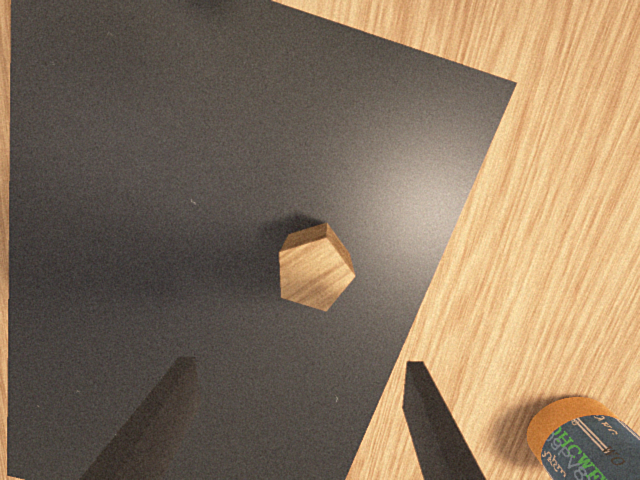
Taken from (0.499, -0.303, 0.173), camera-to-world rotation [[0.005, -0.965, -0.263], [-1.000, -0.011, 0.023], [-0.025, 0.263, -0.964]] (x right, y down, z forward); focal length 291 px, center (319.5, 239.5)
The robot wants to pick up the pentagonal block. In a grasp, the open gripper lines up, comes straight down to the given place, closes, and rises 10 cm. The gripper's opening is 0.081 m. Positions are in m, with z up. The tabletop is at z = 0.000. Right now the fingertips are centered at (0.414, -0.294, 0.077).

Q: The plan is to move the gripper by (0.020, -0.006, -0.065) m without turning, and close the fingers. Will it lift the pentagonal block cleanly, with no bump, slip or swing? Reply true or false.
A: true

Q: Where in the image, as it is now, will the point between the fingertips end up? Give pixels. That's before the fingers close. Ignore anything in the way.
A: (319, 273)
